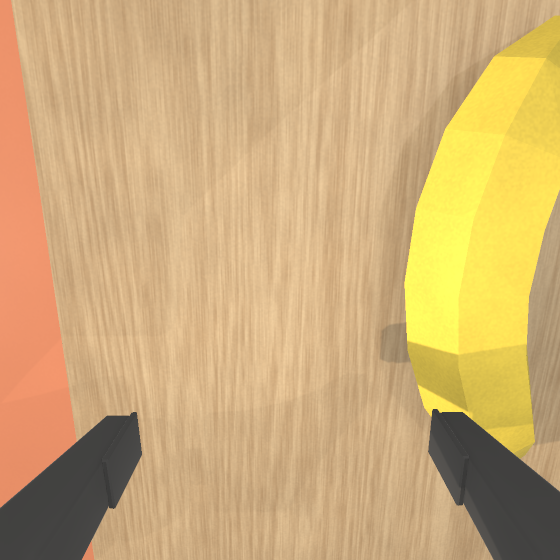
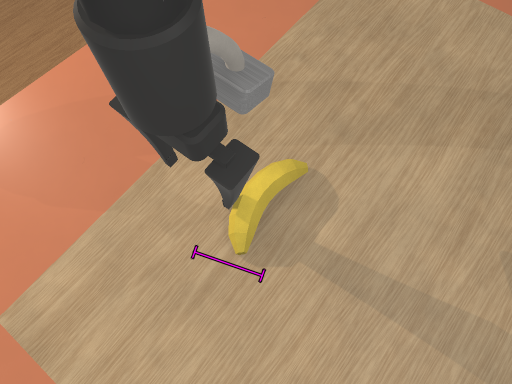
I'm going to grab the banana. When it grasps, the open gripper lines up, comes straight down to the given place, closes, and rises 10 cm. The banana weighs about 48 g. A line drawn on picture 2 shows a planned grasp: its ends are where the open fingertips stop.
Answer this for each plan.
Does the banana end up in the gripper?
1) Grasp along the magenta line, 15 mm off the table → No
